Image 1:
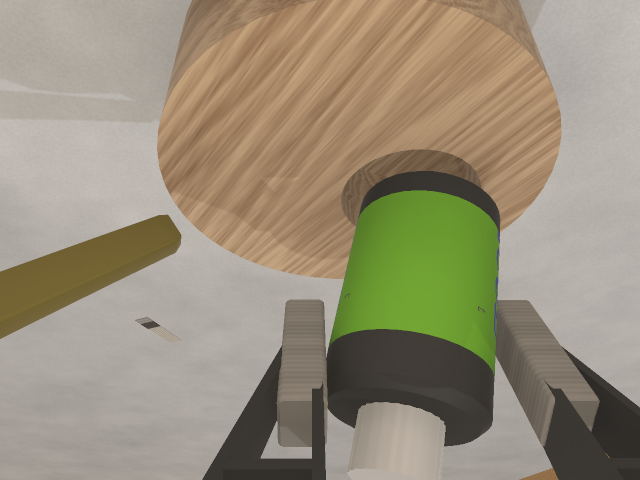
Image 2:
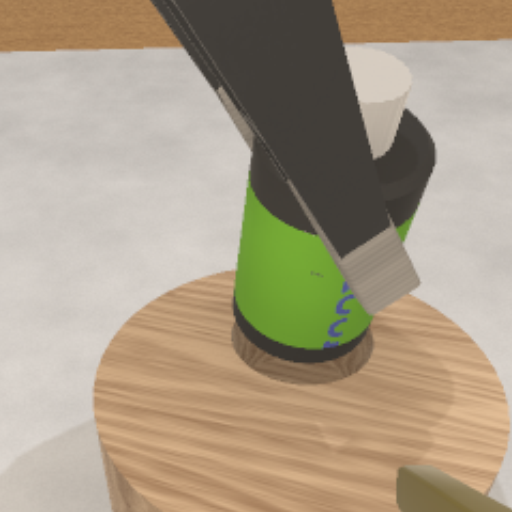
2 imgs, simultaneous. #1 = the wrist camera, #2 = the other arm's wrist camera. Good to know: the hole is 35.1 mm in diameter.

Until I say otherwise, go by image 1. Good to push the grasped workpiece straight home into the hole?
No. Tilt the grasped workpiece's tail end 12.5° right and 3.1° to the far side, pivoting on its leading end. Shift the grasped workpiece 4.2 mm left and 2.0 mm to the near side. Then slide it straight in.
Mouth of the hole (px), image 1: (410, 198)
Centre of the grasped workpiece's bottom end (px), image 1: (429, 212)
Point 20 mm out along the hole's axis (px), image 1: (418, 265)
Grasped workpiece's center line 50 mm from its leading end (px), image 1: (403, 405)
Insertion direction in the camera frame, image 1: [-0.01, -0.81, 0.58]
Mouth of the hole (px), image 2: (301, 336)
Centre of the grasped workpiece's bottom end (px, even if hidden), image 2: (299, 312)
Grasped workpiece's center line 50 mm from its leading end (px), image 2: (343, 145)
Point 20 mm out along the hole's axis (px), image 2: (308, 269)
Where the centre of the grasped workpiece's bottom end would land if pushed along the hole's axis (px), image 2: (298, 324)
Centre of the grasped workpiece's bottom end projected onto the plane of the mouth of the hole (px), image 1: (427, 201)
